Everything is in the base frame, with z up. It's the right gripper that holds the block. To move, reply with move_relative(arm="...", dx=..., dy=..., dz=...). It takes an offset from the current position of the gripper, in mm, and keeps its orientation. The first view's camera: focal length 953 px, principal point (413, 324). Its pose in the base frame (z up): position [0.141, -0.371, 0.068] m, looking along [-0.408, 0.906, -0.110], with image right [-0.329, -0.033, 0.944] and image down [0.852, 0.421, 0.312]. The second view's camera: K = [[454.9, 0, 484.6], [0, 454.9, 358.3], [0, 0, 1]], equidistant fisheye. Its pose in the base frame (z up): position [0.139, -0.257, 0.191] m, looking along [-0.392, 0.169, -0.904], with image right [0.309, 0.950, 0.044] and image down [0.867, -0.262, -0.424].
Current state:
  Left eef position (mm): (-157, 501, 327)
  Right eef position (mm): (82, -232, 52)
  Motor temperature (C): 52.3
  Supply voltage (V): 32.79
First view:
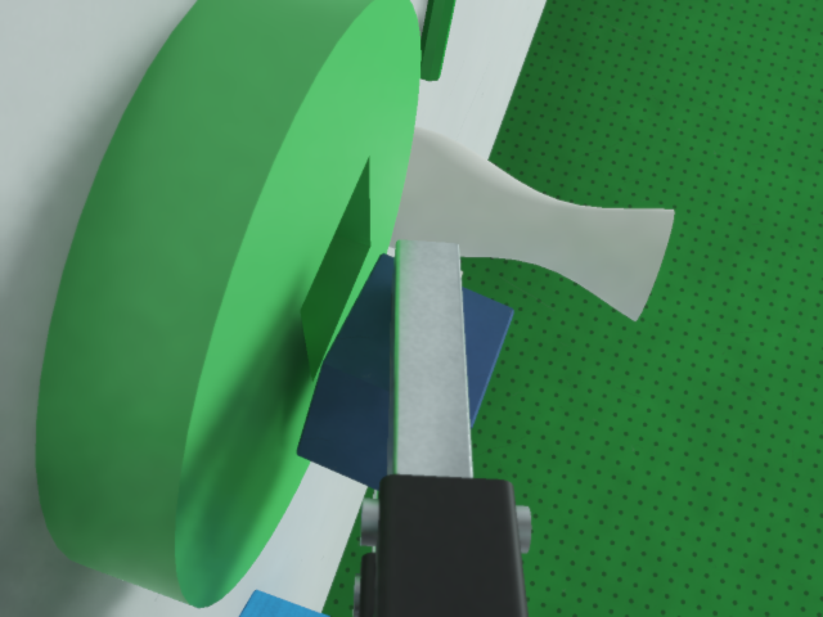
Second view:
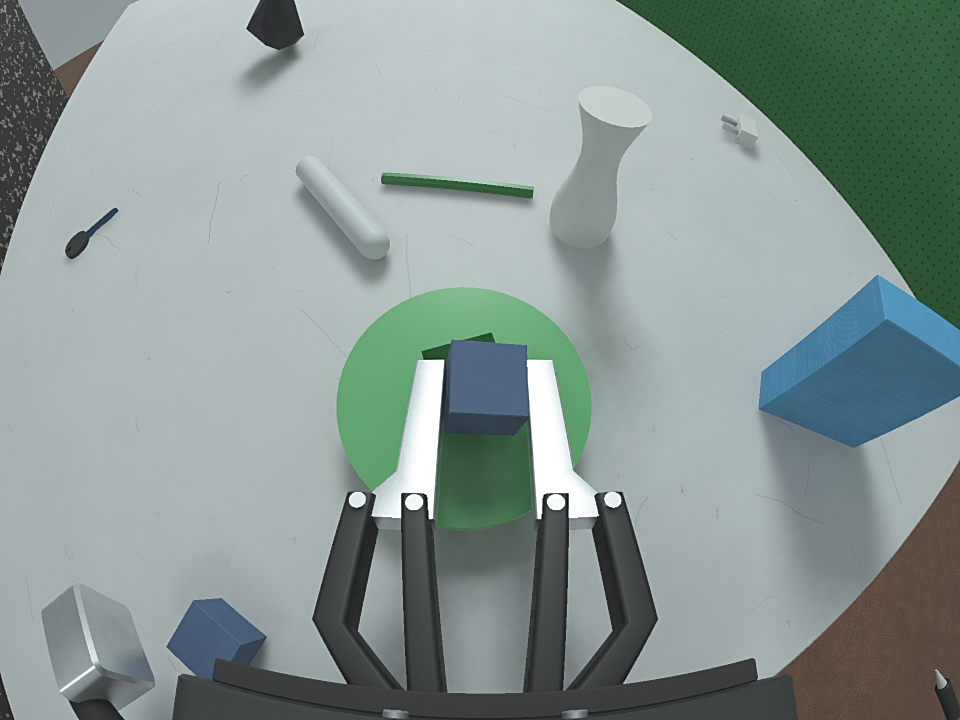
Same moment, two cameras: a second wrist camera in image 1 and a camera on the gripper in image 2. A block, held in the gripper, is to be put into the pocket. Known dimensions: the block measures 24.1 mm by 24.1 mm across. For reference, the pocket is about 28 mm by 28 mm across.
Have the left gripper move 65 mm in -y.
move_relative(arm="left", dx=0, dy=-65, dz=0)
